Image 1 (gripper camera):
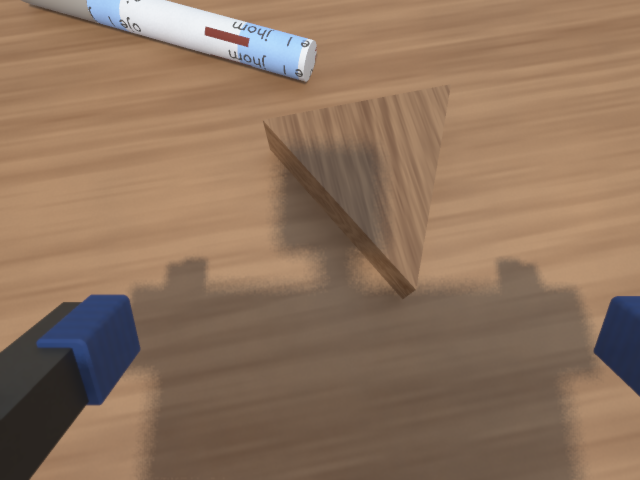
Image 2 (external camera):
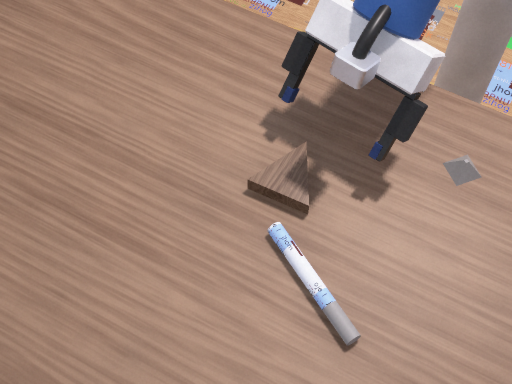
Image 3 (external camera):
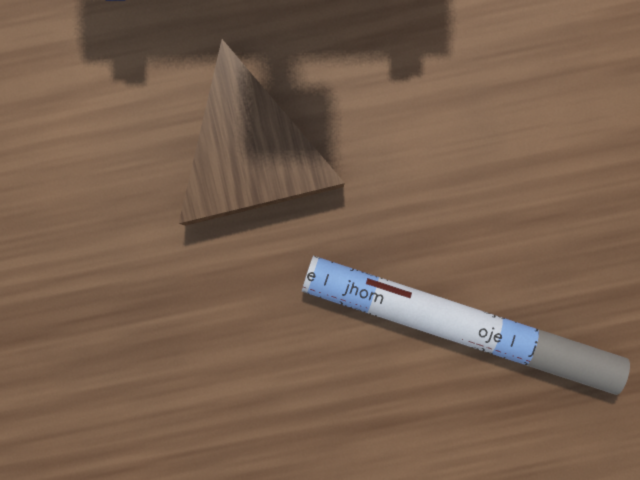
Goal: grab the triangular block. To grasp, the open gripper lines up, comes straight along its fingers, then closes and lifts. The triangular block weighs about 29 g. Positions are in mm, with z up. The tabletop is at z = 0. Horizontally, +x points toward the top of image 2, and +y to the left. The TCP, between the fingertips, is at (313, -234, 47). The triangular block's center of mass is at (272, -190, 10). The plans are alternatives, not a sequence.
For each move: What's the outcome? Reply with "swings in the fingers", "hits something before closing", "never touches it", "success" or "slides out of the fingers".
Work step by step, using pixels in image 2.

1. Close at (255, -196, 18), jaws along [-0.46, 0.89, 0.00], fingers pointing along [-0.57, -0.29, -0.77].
Open fingertips: (248, 209) and (336, 170)
Their height above the table: 18 mm
Way in: clear.
The fingers overlap it by 6 mm from their tips.
They meet a corner or a slope.
That's too steep for friction to hold.
Answer: slides out of the fingers

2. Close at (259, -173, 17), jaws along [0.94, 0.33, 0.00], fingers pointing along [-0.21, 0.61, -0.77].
Open fingertips: (254, 148) and (288, 228)
Their height above the table: 17 mm
Way in: clear.
The fingers overlap it by 9 mm from their tips.
They meet a corner or a slope.
That's too steep for friction to hold.
Answer: slides out of the fingers
